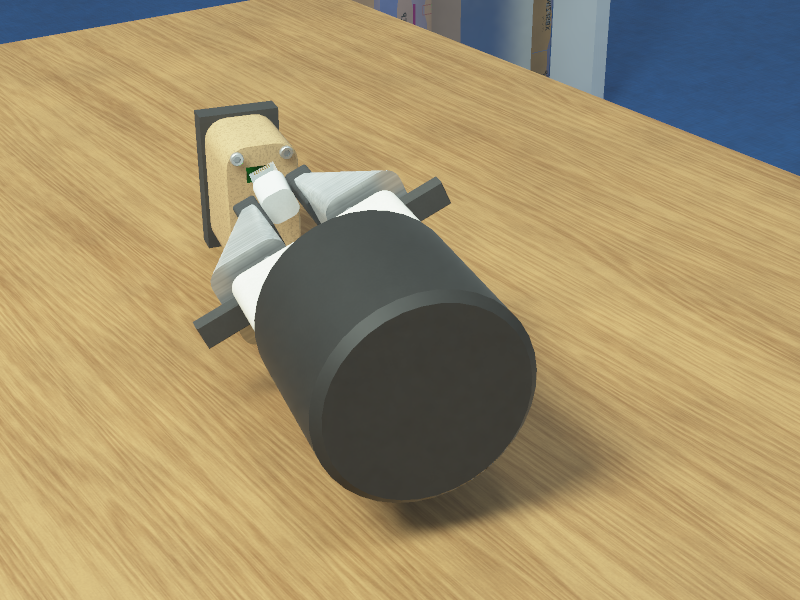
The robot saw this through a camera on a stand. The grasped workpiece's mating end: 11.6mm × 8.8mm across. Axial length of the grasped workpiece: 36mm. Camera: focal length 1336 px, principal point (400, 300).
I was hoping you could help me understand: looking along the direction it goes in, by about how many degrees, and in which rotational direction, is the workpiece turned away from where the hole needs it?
24° counterclockwise
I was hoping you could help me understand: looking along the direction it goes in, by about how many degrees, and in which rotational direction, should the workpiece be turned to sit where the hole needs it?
24° clockwise
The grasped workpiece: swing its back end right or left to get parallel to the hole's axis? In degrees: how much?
5° right
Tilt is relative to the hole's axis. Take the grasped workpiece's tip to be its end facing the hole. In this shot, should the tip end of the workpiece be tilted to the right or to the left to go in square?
It should be tilted to the left.
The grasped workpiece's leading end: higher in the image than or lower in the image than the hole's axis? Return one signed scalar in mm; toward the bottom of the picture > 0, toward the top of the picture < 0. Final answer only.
-3
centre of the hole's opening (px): (260, 173)
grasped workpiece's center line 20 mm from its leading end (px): (273, 191)
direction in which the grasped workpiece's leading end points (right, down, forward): [-0.27, -0.44, 0.86]
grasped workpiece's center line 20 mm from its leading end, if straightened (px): (277, 191)
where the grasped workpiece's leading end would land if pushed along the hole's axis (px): (259, 168)
